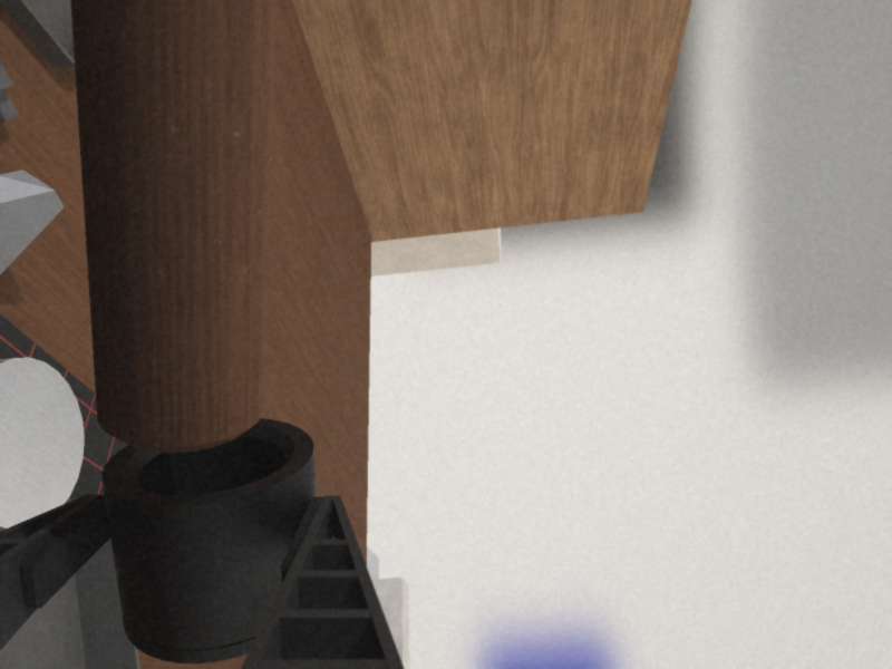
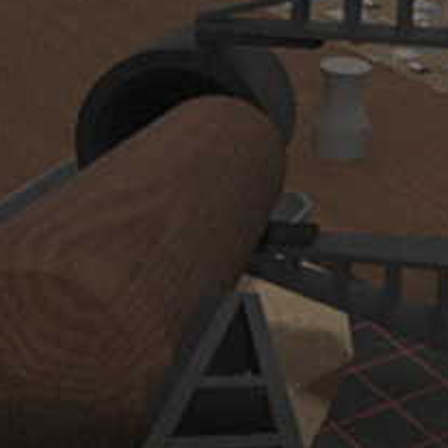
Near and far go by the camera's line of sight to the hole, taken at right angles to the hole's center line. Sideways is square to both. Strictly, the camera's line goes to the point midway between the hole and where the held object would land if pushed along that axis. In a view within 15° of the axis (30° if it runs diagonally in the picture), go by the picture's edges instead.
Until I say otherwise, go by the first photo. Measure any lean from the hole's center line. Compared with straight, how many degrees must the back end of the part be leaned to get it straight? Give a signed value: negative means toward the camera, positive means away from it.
+6°
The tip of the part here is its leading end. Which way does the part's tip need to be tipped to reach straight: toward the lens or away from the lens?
Toward the lens, by 6°.
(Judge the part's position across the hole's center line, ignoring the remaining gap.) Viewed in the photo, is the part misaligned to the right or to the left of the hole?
Left
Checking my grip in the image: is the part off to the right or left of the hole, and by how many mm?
Left, 4.0 mm
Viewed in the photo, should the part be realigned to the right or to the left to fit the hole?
Right
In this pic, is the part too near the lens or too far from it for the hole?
Too near
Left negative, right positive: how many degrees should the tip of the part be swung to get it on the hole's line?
5°
